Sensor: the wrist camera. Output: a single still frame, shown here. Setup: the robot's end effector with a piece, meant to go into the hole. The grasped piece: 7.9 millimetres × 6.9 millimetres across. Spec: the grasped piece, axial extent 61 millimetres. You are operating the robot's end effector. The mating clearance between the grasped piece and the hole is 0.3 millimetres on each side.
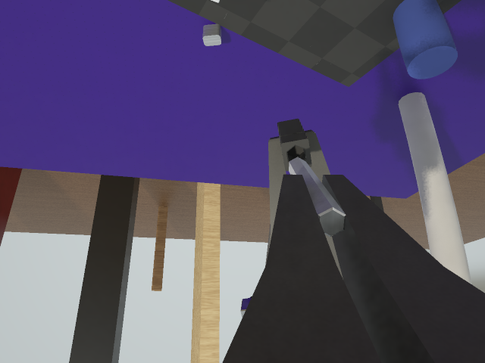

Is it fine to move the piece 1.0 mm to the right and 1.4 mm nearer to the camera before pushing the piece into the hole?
No. Swing the piece's tail end 4.2° to the left and 6.3° further from the camera, pivoting on its tip. Turn it 11.6° anticlockwise, as seen from its tail end. Then make that move, and push it straight in.
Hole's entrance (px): (296, 155)
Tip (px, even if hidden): (297, 165)
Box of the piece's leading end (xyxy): [289, 158, 304, 173]
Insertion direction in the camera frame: [0.04, -0.39, 0.92]
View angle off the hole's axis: 19.6°
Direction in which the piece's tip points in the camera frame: [0.01, -0.27, 0.96]
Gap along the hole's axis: 8.7 mm
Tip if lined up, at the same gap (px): (298, 162)
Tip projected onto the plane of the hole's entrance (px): (295, 158)
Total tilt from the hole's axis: 7.6°
